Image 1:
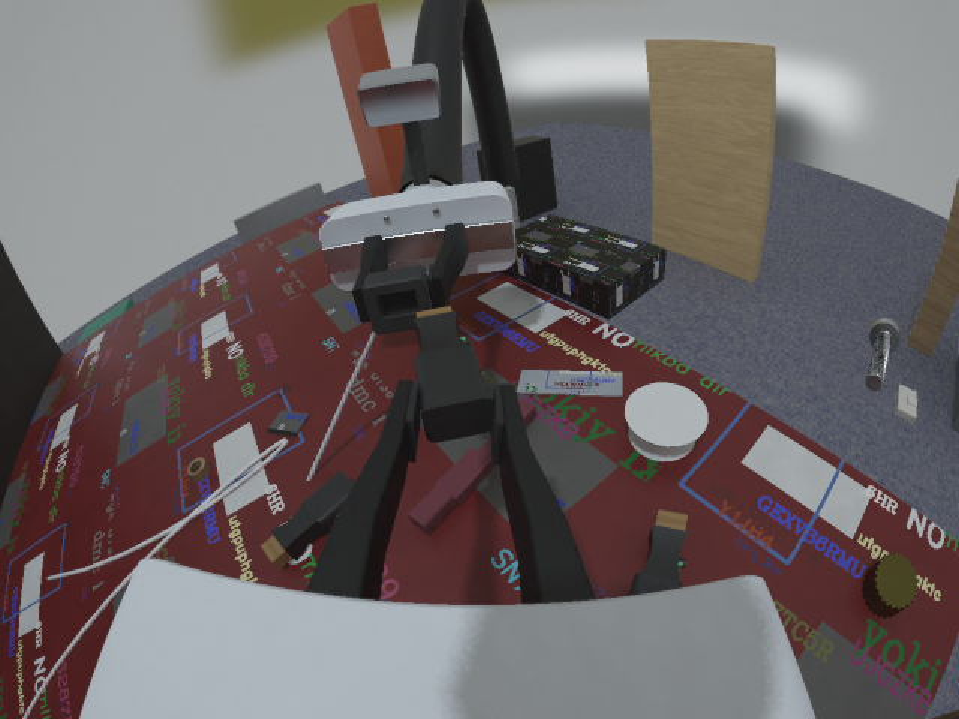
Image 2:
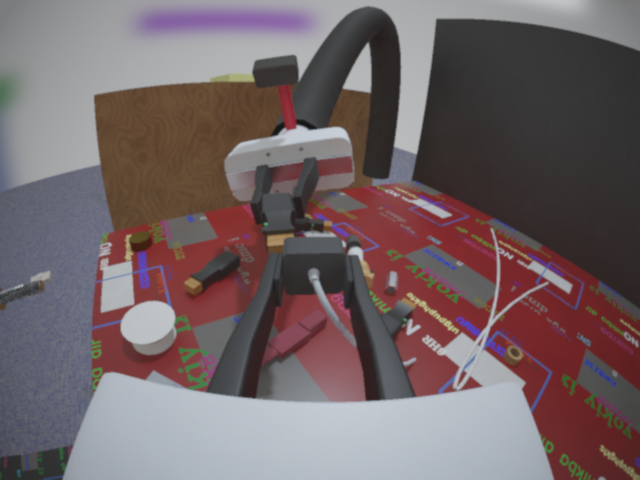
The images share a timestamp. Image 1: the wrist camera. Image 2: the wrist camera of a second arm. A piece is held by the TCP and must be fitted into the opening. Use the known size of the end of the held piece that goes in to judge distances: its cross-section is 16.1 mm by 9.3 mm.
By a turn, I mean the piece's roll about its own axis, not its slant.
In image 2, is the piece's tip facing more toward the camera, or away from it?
toward
